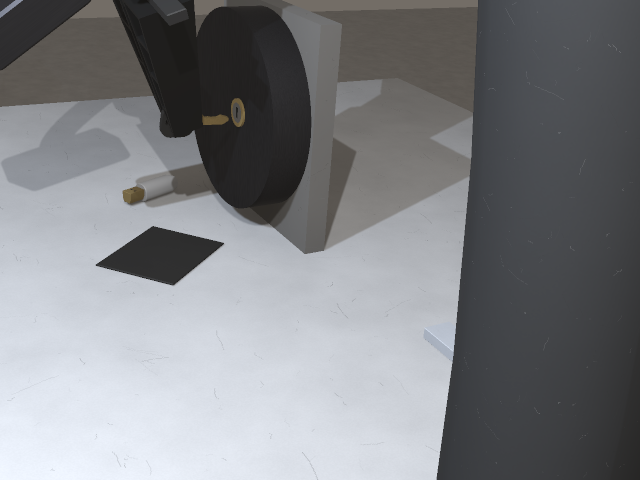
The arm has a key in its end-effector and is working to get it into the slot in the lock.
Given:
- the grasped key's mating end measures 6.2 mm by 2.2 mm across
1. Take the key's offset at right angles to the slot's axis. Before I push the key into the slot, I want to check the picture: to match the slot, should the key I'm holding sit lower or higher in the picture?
higher
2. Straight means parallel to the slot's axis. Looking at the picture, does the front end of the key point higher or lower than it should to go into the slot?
lower
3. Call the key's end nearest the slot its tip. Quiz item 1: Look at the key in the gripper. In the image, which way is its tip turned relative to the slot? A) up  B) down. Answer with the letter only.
B
